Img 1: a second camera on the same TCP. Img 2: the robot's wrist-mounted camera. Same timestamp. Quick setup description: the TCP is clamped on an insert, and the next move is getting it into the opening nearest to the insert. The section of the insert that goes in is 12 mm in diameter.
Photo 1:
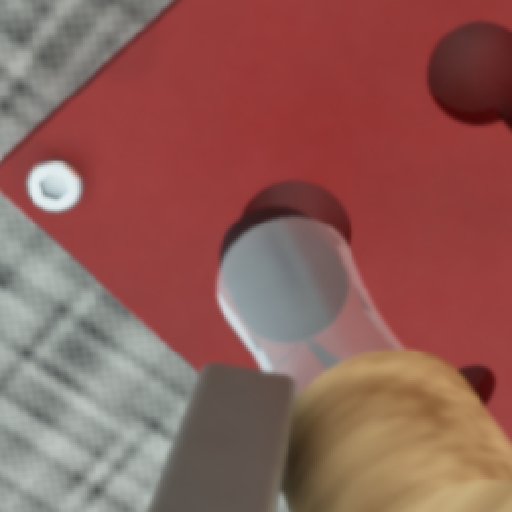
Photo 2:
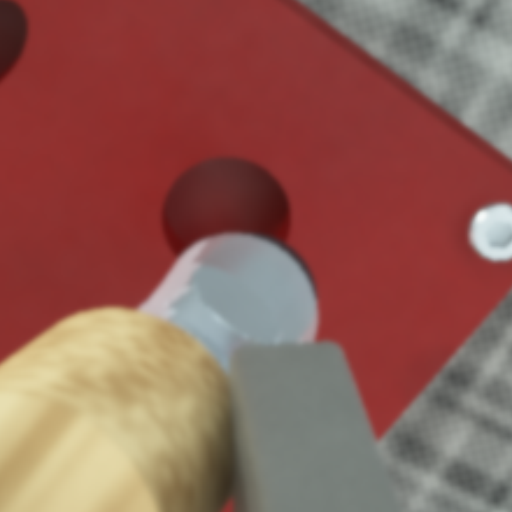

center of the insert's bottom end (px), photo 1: (270, 252)
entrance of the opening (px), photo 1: (295, 233)
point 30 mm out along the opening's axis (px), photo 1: (293, 333)
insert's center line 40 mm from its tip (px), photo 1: (386, 457)
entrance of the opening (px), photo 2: (226, 219)
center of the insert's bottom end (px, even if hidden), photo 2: (258, 291)
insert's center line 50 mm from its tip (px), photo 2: (63, 492)
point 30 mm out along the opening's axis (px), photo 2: (226, 327)
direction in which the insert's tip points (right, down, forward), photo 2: [0.33, -0.25, 0.91]
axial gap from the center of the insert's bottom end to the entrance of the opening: 14.6 mm
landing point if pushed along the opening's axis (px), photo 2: (255, 242)
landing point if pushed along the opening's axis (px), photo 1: (273, 209)
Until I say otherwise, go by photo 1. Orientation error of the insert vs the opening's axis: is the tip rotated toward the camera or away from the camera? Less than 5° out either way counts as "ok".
toward
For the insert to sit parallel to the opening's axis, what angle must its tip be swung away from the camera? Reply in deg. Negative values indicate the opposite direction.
7
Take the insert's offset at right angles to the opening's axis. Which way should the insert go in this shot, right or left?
It should go right.
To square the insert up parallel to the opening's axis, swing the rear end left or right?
left
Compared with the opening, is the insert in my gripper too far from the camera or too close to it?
It's too close to the camera.
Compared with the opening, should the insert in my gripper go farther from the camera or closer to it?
It should go farther from the camera.
